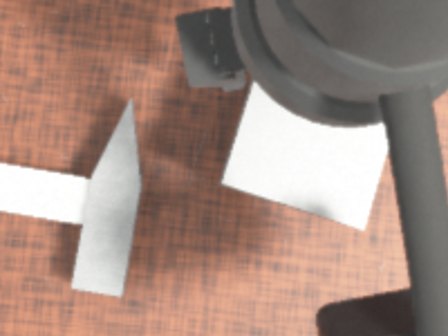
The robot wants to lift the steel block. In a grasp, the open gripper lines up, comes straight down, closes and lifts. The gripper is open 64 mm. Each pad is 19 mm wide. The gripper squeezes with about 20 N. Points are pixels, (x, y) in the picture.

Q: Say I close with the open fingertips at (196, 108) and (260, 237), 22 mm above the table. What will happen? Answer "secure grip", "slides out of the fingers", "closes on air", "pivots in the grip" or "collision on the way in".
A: slides out of the fingers
